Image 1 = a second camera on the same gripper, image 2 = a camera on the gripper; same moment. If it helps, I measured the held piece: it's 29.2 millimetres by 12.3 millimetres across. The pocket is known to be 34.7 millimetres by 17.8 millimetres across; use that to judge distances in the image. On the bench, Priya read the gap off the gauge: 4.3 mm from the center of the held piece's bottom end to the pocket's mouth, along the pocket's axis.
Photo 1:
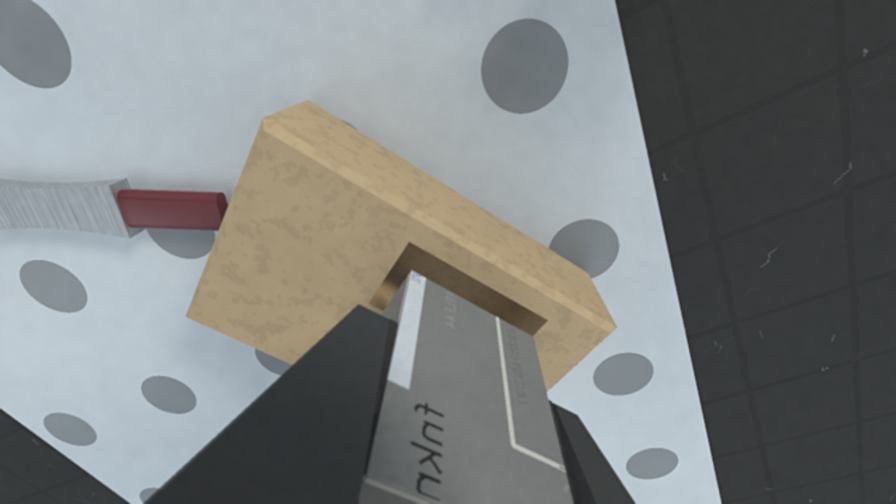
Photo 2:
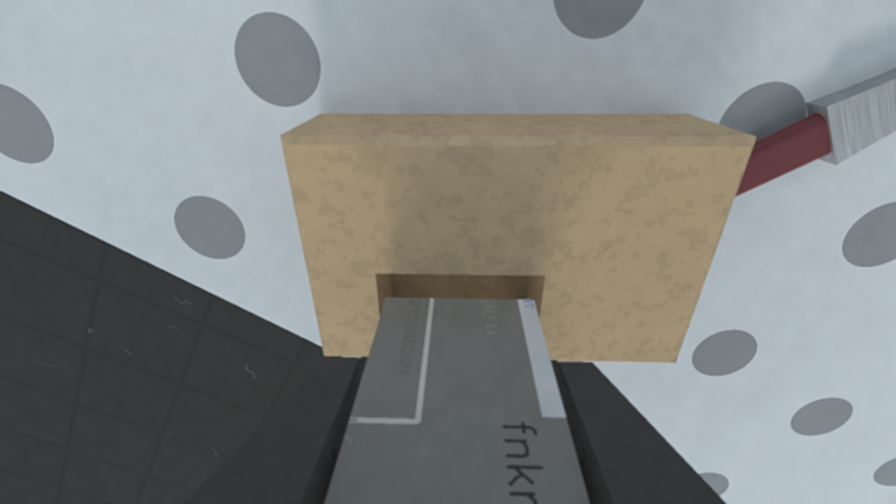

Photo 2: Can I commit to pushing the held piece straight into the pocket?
Yes. It's lined up and straight, so push it straight in.
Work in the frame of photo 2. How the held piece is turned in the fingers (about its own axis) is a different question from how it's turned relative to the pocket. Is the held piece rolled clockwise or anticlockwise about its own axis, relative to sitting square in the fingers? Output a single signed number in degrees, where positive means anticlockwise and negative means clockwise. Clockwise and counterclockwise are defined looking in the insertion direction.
0
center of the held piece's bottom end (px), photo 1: (458, 324)
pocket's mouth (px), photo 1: (458, 311)
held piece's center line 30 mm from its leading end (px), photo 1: (456, 461)
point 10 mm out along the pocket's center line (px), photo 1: (458, 343)
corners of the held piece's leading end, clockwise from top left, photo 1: (411, 269), (533, 336), (498, 372), (381, 312)
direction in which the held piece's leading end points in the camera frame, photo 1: [0.03, -0.47, 0.88]
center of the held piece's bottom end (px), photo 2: (459, 322)
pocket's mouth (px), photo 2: (459, 309)
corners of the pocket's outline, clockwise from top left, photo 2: (375, 273), (545, 275), (536, 343), (382, 340)
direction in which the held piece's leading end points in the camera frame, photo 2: [0.03, -0.47, 0.88]
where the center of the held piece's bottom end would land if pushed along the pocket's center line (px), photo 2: (459, 309)
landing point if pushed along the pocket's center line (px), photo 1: (458, 311)
